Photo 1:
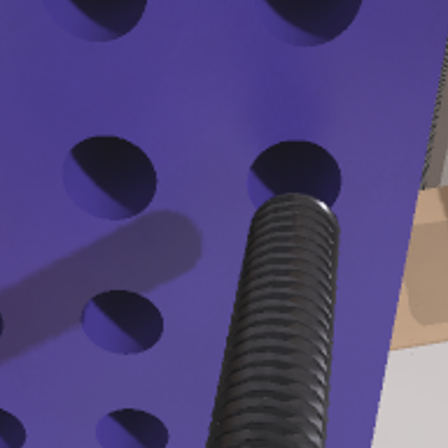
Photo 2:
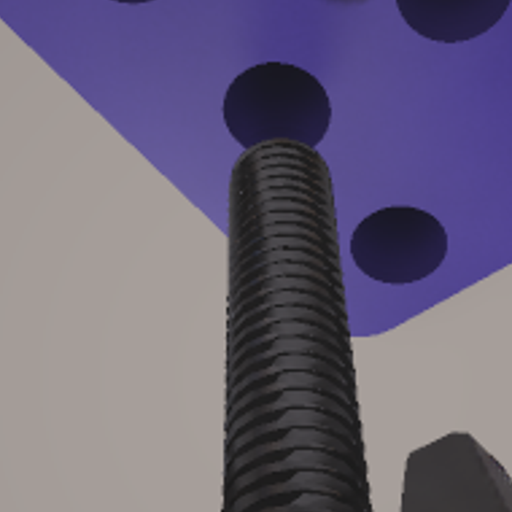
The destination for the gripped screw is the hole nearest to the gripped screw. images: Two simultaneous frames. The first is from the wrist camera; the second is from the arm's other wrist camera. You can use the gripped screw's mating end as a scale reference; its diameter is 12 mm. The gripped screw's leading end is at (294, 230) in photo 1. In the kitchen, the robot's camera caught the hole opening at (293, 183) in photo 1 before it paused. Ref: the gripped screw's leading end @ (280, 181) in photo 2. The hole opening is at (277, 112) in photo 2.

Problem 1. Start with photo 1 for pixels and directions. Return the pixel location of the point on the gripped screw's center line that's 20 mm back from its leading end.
(281, 326)

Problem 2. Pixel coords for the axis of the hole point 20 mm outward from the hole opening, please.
(298, 265)

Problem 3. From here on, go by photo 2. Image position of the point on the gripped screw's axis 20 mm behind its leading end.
(285, 282)

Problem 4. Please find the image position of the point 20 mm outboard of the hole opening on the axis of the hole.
(267, 206)

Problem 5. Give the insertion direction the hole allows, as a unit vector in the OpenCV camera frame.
[0.02, -0.70, 0.71]

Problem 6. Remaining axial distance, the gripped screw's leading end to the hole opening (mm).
13.9 mm

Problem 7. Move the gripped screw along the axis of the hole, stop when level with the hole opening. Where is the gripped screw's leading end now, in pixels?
(286, 117)

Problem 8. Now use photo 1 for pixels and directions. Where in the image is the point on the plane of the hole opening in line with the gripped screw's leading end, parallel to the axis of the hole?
(291, 175)

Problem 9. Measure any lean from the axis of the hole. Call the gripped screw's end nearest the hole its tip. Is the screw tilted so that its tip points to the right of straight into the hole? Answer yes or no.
yes

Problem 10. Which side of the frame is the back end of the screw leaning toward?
Left

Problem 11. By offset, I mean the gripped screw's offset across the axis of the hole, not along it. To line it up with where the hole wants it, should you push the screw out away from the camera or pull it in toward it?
Push out

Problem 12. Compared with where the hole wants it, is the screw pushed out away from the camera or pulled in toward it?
Pulled in
